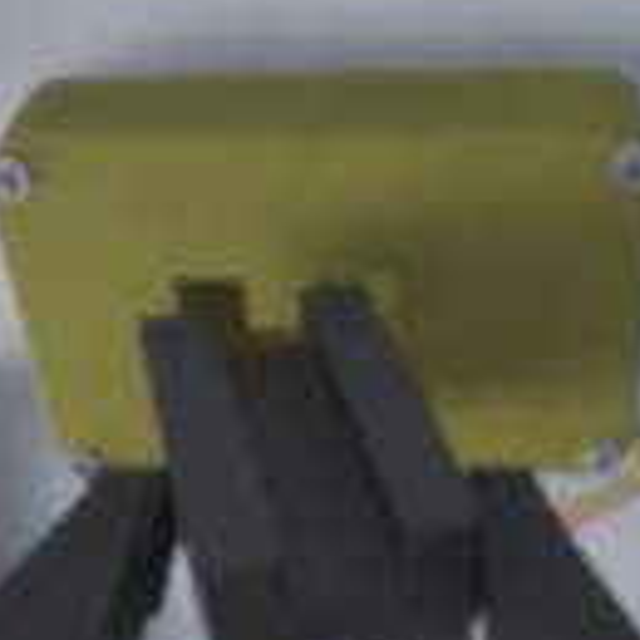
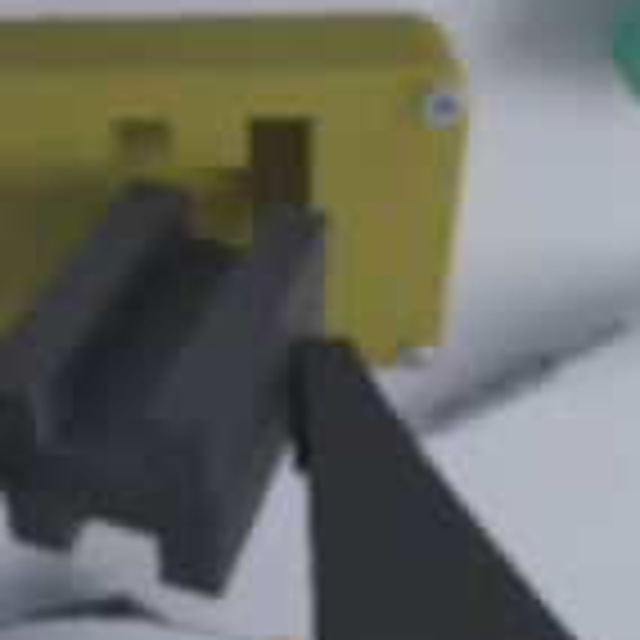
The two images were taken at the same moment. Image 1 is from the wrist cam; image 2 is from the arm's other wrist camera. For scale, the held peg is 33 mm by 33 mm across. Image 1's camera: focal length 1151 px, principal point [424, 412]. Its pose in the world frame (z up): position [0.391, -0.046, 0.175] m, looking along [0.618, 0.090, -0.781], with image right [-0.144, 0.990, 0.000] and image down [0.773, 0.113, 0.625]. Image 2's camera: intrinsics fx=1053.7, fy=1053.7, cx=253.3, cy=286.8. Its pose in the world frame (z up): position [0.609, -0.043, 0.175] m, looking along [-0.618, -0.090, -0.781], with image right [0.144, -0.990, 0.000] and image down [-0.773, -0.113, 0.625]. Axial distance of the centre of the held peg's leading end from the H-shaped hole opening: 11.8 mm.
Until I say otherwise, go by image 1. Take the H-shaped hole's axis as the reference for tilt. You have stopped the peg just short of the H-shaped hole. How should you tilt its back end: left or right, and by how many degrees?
Left, 18.6°
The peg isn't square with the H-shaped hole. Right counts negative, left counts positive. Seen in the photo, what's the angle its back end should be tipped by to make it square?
18.6°
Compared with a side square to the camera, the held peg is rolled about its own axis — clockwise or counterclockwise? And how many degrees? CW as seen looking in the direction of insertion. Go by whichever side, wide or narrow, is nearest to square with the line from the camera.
Clockwise, 10.4 deg
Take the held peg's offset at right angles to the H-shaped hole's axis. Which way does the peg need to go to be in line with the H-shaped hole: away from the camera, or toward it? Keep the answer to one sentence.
It needs to go away from the camera.
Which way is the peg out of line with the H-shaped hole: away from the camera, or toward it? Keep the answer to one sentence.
It is out of line toward the camera.
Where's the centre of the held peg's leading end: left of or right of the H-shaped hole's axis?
Left
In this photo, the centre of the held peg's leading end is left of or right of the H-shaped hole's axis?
Left
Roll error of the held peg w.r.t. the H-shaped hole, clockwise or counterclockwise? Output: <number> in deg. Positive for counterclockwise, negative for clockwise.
-1.0
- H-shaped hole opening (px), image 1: [293, 367]
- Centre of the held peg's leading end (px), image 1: [259, 382]
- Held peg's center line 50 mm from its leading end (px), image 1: [347, 626]
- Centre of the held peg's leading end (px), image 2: [233, 273]
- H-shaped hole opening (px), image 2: [212, 205]
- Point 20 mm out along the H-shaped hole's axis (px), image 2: [209, 275]
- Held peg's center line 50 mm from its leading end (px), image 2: [107, 482]
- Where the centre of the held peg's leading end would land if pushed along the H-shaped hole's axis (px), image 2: [234, 232]
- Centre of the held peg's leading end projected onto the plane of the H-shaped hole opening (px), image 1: [267, 338]
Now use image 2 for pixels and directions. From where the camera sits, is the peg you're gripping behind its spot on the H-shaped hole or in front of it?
Behind
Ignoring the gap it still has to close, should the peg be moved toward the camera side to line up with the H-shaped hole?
Yes
